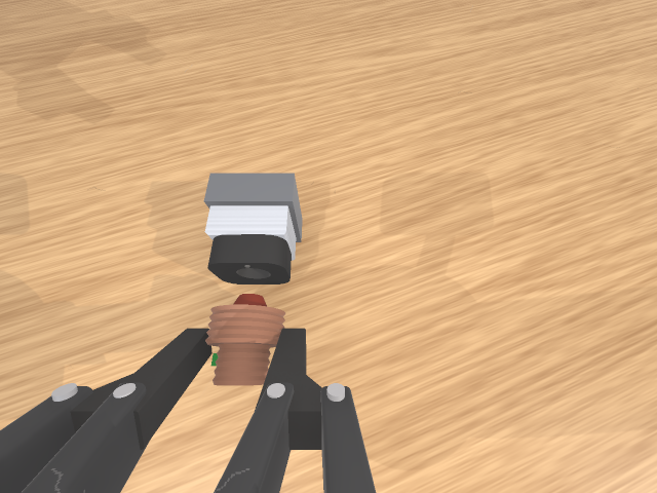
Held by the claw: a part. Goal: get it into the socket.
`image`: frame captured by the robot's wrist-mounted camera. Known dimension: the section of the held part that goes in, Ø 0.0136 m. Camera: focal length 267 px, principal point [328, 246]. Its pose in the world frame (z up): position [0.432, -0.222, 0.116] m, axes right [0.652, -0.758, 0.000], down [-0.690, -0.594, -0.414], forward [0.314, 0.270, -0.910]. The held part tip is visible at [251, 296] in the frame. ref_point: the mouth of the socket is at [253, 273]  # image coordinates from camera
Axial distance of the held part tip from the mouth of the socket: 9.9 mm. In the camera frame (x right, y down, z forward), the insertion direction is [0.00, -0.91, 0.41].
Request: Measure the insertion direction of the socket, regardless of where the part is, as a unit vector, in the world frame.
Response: [0.76, 0.65, 0.00]
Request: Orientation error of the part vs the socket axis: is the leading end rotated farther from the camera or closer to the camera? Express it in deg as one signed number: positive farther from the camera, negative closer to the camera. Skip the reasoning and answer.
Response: 0
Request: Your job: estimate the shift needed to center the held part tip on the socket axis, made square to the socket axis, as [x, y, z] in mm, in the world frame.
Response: [0.0, 0.0, 0.1]
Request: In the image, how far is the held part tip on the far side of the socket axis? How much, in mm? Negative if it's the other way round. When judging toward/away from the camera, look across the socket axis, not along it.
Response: +0.1
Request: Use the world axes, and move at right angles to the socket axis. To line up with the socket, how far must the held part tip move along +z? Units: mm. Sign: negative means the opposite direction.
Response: +0.1
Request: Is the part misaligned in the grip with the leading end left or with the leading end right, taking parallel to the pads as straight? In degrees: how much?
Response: 0 degrees
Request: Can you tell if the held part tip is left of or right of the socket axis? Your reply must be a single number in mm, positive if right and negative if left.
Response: +0.1
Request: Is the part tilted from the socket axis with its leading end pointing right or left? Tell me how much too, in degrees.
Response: 0 degrees
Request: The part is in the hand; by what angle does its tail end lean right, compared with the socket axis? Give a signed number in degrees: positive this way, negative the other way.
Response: 0
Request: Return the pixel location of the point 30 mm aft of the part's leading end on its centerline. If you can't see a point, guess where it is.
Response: [241, 377]
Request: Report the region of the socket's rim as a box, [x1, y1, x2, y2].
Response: [236, 268, 270, 278]
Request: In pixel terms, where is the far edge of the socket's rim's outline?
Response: [253, 278]
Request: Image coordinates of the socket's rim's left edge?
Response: [236, 272]
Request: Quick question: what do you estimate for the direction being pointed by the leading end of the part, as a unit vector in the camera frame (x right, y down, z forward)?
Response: [0.00, -0.91, 0.42]
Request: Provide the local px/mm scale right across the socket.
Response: 2.4
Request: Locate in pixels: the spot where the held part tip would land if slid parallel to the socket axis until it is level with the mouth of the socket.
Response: [254, 273]
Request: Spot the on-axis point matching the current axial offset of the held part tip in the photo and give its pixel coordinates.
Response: [251, 296]
